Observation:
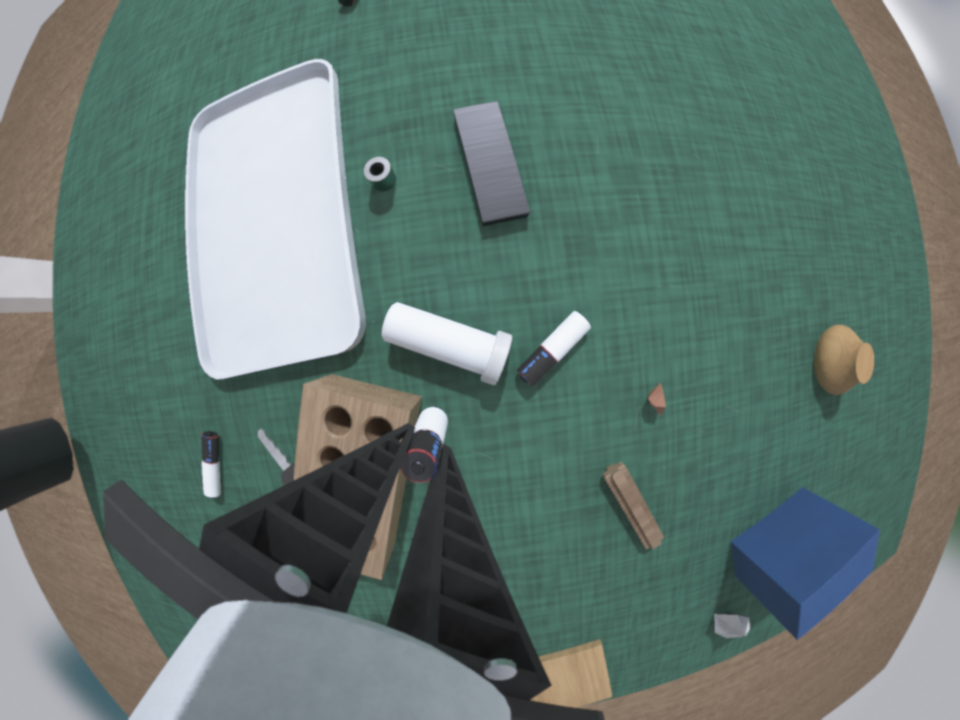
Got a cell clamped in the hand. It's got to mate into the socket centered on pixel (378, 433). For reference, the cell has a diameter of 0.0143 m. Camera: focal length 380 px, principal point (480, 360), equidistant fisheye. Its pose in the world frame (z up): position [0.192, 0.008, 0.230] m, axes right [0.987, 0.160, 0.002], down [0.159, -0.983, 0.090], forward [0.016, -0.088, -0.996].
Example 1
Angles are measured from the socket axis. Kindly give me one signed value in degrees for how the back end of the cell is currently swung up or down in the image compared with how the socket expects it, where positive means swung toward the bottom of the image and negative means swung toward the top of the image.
+6°
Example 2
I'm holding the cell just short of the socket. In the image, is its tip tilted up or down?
Up
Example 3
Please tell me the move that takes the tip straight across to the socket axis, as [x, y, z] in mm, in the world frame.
[-28.5, -13.3, 0.0]
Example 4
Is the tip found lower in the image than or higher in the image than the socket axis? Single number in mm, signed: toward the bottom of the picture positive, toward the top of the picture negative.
-8.5
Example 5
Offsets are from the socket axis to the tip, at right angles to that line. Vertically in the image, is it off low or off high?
High
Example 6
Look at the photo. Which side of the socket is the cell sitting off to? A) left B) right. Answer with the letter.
B
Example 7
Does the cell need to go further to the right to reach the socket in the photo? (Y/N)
N
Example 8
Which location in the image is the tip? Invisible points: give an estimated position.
(433, 420)
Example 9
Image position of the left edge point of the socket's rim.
(363, 432)
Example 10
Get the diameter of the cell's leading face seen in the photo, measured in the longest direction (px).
29
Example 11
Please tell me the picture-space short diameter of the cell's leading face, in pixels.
26
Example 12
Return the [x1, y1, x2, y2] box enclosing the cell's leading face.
[419, 407, 447, 434]
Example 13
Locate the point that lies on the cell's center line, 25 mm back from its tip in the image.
(426, 440)
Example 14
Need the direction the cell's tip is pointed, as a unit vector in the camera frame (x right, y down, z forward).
[0.00, -0.19, 0.98]
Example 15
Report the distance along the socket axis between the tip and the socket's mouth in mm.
5.1 mm
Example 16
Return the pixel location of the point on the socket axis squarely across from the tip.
(375, 435)
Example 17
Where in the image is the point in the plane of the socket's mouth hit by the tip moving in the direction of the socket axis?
(434, 418)
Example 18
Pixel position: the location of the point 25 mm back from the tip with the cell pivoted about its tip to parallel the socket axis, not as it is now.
(426, 435)
